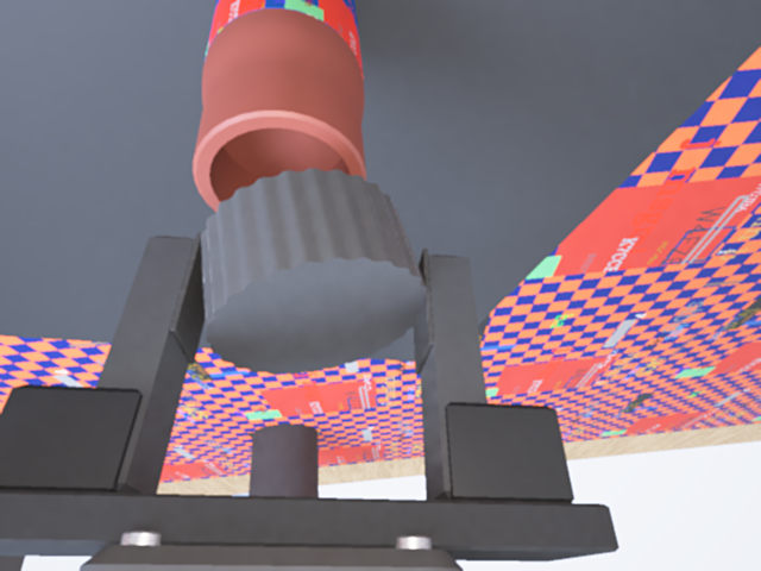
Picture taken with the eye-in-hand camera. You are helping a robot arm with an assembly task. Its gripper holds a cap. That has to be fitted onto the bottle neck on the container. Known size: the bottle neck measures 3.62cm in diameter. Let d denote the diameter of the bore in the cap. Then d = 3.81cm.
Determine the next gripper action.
Swing the cap's rear end 10 degrees left, pivoting on its leading end. Move the cap 4.9 mm left and 5.7 mm towards the camera. Then push it straight on.
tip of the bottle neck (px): [282, 185]
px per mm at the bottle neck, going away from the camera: 3.4
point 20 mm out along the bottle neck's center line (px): [279, 260]
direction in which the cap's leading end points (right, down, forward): [-0.25, -0.82, 0.52]
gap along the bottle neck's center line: 11.2 mm
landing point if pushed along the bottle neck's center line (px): [304, 204]
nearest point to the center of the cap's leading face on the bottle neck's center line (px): [281, 225]
